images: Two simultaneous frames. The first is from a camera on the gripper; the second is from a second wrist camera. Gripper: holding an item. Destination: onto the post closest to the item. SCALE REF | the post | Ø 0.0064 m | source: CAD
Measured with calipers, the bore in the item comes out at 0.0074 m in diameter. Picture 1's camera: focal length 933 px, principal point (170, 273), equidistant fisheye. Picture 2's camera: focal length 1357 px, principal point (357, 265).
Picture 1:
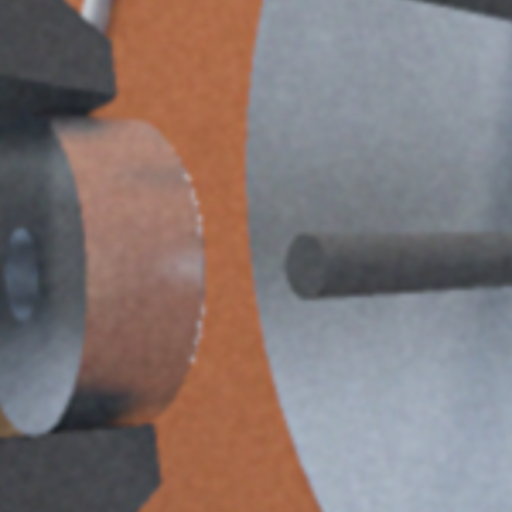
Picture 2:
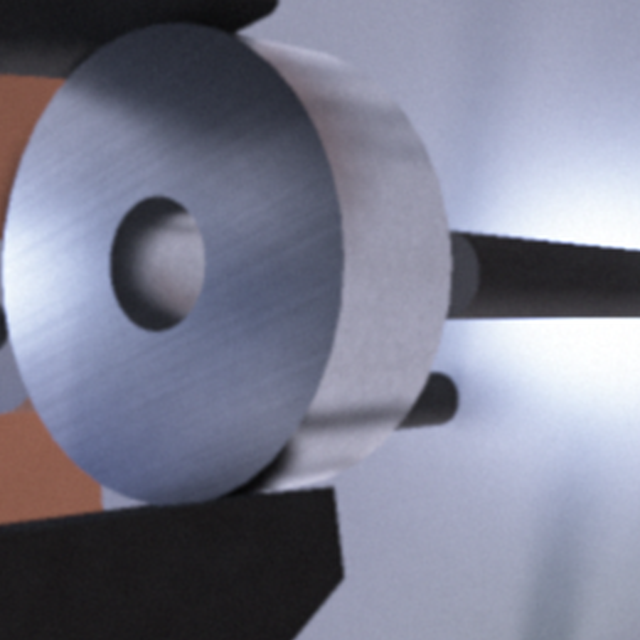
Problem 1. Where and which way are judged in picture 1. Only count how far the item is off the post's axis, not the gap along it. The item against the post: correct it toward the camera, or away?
toward the camera
